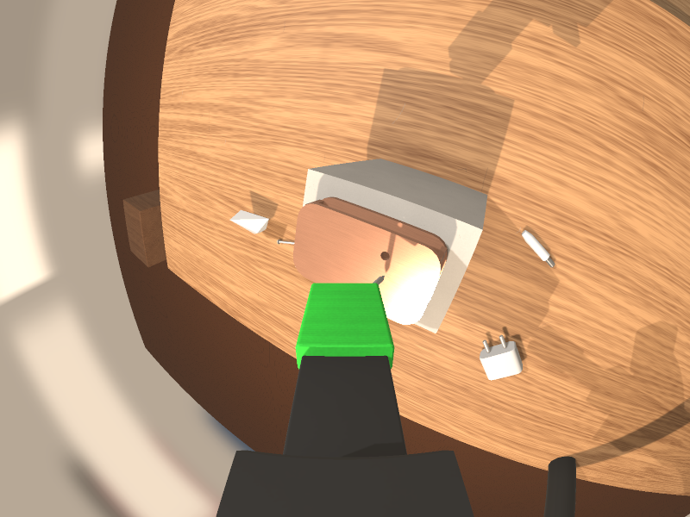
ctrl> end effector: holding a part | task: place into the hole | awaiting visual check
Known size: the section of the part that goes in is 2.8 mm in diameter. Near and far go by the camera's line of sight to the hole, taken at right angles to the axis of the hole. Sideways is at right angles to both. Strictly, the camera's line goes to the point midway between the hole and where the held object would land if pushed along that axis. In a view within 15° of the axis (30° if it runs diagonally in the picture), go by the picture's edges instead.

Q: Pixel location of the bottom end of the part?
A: (384, 275)
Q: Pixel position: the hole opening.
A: (385, 256)
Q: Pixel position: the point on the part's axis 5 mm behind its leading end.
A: (380, 279)
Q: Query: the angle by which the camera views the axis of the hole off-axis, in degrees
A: 30 degrees
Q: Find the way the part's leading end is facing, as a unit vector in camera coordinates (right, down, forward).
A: [0.48, -0.28, 0.83]
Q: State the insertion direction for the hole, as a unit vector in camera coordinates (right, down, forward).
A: [0.48, -0.35, 0.81]
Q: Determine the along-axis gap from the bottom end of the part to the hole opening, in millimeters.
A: 2 mm
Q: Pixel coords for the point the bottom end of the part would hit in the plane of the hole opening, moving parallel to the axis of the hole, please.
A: (385, 274)
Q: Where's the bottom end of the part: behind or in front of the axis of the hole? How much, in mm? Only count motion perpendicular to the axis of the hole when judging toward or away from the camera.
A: Behind, 8 mm
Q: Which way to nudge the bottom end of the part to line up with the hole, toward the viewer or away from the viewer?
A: Toward
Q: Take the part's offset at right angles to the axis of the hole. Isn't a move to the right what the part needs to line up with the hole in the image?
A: No
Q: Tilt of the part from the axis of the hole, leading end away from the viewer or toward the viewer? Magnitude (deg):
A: Away, 3 degrees
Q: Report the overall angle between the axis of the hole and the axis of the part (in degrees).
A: 4 degrees
